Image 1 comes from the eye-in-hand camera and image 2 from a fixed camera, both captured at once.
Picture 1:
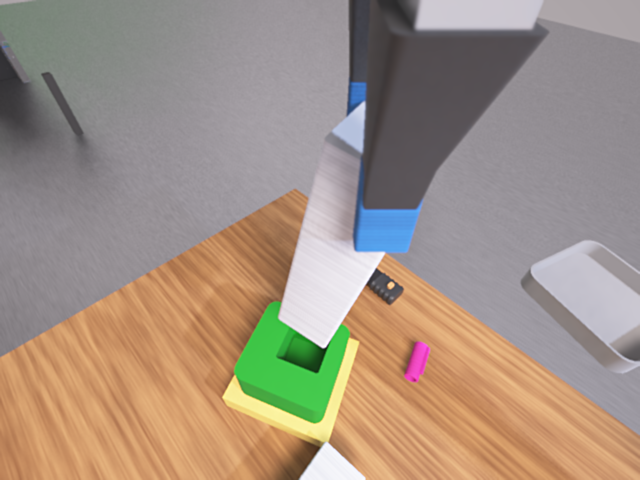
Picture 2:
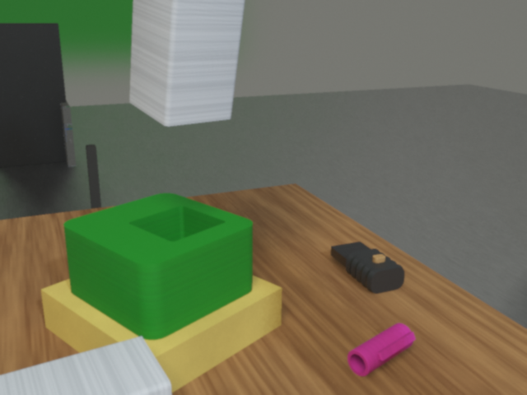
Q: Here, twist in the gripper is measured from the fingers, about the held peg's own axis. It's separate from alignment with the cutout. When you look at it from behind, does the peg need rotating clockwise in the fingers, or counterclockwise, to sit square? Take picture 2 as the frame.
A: counterclockwise
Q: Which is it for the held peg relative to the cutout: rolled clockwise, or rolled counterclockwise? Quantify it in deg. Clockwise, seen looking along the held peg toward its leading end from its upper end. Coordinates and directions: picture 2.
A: 9° clockwise
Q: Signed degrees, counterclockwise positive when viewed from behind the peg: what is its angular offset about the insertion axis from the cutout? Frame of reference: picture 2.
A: -9
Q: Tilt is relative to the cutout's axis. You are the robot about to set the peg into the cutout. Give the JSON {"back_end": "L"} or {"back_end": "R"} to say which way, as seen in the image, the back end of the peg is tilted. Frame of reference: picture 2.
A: {"back_end": "R"}
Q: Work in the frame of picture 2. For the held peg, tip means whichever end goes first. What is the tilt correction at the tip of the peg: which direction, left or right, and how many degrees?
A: Right, 6°
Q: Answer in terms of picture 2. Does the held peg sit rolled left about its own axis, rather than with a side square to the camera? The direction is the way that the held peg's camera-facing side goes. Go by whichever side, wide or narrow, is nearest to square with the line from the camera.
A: no
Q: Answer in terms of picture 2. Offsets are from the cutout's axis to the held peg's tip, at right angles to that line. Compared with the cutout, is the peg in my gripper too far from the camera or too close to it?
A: It's too close to the camera.
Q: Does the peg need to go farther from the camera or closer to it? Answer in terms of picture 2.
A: Farther from the camera, by 5.6 mm.
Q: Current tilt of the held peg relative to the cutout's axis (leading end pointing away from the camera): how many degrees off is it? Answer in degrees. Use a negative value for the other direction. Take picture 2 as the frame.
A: 8
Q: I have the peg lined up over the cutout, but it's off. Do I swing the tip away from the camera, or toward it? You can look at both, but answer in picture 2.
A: Toward the camera.
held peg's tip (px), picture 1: [314, 311]
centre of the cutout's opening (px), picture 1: [305, 344]
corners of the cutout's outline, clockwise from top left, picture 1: [293, 318], [333, 333], [318, 374], [275, 357]
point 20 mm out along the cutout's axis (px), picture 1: [305, 334]
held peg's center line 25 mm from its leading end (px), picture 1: [322, 294]
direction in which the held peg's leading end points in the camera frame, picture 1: [-0.21, 0.60, 0.77]
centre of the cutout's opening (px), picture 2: [177, 222]
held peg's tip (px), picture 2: [180, 109]
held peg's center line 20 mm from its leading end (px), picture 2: [183, 69]
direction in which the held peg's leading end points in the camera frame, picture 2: [-0.14, 0.90, 0.42]
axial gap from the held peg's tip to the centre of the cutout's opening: 60.8 mm
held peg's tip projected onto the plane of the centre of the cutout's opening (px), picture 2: [184, 225]
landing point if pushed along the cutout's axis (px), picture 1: [312, 348]
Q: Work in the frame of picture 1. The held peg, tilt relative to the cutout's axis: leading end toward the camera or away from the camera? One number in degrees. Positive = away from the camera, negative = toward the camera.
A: 4
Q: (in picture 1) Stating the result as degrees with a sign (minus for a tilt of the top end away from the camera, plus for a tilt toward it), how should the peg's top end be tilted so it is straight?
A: -4°
